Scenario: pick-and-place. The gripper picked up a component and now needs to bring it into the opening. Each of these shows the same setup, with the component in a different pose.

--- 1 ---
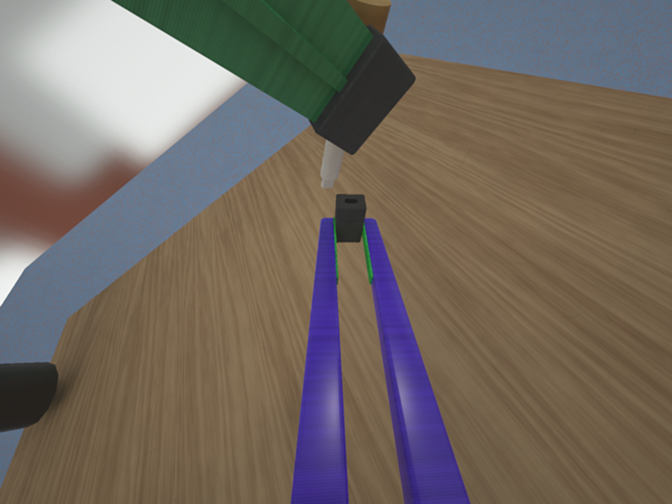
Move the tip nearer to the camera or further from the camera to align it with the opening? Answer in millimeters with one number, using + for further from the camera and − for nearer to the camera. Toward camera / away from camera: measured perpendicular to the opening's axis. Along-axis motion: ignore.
1.9

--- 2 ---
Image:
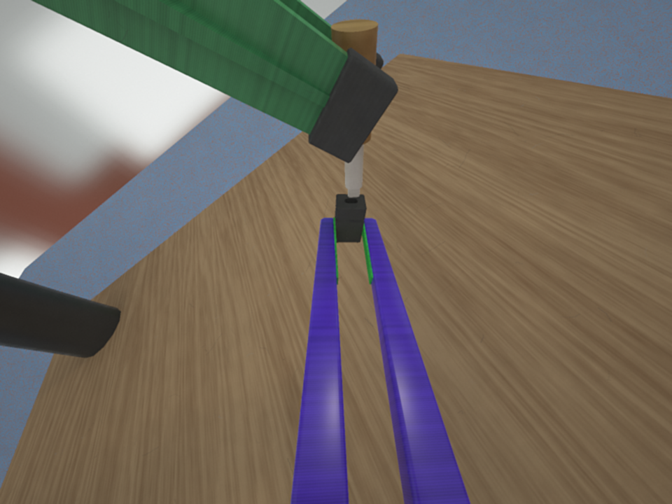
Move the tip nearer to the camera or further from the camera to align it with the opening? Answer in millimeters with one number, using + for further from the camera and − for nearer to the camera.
-1.7

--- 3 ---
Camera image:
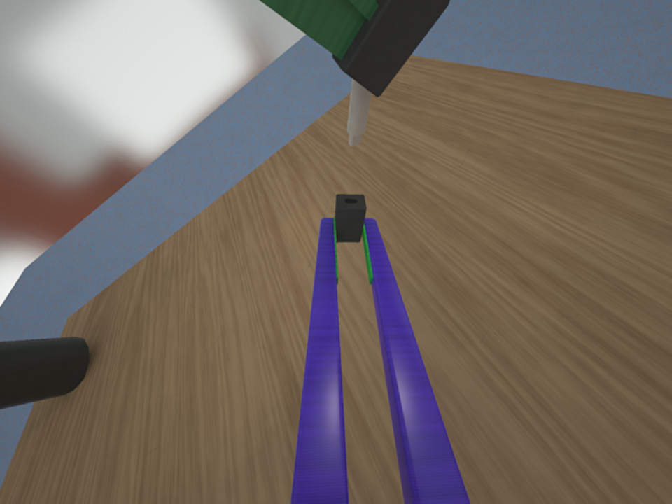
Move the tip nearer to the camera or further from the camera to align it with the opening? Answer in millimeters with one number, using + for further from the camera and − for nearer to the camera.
-9.5
